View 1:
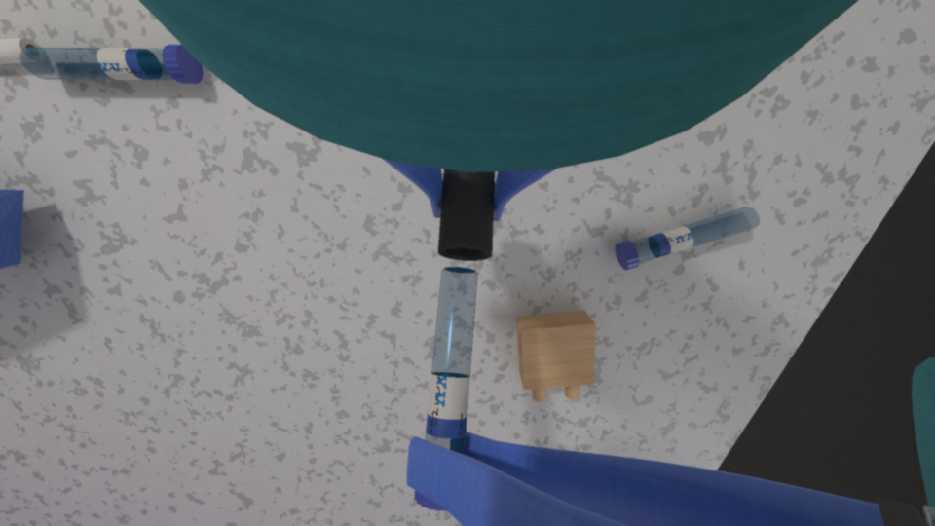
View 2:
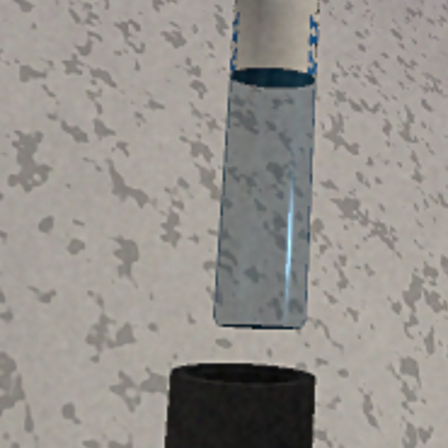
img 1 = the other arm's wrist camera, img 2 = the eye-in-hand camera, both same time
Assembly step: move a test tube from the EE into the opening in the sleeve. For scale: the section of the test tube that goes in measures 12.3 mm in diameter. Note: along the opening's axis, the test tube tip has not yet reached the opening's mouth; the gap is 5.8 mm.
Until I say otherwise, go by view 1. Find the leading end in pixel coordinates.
[459, 270]
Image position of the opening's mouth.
[465, 254]
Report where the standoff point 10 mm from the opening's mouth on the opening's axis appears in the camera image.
[463, 283]
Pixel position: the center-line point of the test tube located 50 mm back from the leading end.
[446, 430]
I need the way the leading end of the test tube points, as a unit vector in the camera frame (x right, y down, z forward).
[0.08, -0.98, 0.20]
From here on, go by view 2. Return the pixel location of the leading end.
[259, 326]
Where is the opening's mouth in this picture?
[243, 373]
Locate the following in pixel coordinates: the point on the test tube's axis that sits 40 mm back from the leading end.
[275, 36]
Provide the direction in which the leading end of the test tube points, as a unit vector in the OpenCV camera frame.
[-0.05, 0.96, -0.26]
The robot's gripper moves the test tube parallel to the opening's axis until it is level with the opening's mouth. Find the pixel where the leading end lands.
[256, 373]
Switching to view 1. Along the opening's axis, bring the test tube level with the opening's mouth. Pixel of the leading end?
[460, 253]
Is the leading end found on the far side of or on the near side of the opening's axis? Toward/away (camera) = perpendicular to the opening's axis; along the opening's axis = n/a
near side
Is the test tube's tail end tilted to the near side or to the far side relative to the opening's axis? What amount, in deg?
far side, 2°
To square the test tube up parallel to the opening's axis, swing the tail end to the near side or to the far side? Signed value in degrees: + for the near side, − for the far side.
2
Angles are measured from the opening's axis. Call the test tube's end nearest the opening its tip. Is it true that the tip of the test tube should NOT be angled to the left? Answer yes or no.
no
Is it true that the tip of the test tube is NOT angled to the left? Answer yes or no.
yes
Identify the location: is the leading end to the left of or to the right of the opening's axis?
left
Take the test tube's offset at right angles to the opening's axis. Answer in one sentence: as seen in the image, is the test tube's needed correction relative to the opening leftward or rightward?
Its needed correction is rightward.
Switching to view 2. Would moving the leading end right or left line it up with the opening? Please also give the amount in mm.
left, 1.7 mm
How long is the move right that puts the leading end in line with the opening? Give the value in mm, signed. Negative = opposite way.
-1.7
